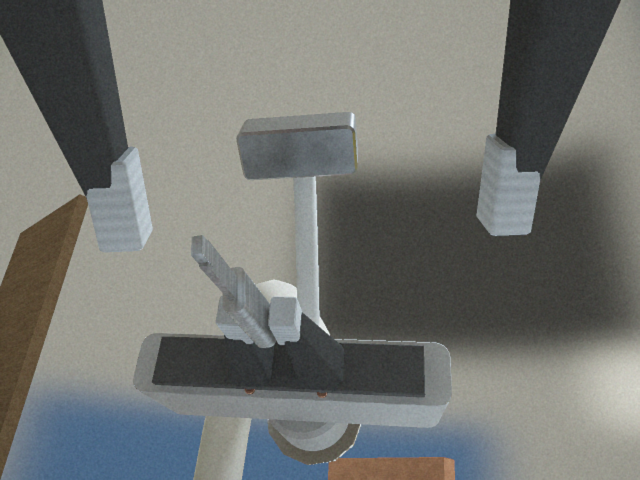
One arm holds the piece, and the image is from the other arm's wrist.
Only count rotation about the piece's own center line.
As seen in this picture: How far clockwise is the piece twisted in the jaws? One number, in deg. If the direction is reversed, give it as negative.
-8

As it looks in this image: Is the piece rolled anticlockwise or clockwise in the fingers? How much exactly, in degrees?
anticlockwise, 8°

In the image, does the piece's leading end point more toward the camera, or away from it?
toward

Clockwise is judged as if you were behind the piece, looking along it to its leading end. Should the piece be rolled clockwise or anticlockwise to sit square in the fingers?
anticlockwise
